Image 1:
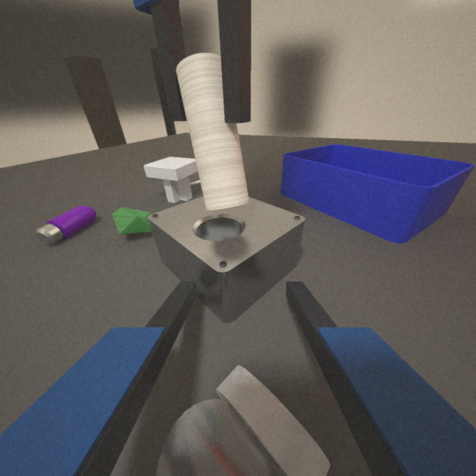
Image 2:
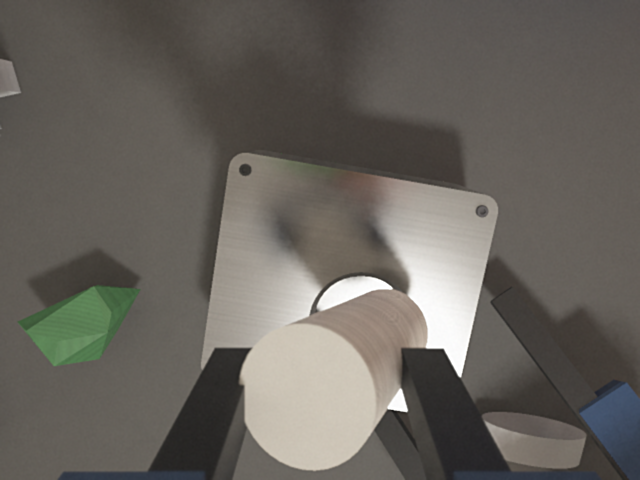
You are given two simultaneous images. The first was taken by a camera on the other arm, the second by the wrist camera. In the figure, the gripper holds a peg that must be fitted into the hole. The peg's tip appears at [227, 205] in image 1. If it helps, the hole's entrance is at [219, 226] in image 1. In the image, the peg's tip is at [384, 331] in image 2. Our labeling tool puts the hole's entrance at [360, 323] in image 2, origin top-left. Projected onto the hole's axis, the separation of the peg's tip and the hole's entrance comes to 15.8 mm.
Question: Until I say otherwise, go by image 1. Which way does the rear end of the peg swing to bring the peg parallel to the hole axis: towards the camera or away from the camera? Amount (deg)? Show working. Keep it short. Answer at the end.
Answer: If it were straight, the peg would be seen about 66° from end-on
It's seen about 85° from end-on
Its rear end leans 85 - 66 = 19° away from the camera, so its leading end points towards the camera
=> Towards, 19°
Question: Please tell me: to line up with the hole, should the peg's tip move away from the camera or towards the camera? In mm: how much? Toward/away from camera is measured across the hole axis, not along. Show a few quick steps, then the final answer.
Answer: Image 1: leading end at [227, 205], hole at [219, 226]
Image 2: leading end at [384, 331], hole at [360, 323]
Let g be the gap along the axis, d the offset away from image 1's camera, and s the offset to the right in image 1
s ≈ 6.8 mm
In image 1 it looks 12.4 mm out along the axis: 0.87 g + 0.5 d - 0.01 s = 12.4
In image 2 it looks 3.8 mm out along the axis: 0.33 g - 0.8 d - 0.5 s = 3.8
Solving: g = 15.8 mm, d = -2.5 mm
=> Away, 2.5 mm
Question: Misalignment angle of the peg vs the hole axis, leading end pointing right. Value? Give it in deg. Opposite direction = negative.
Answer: 6
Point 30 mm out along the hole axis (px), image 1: [214, 182]
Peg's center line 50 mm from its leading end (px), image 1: [211, 117]
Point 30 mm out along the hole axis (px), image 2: [366, 357]
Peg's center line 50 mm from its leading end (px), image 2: [339, 368]
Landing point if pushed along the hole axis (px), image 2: [380, 315]
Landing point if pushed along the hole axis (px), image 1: [229, 227]
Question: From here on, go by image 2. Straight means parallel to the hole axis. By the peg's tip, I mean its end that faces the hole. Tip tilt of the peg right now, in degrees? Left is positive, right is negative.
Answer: -15°
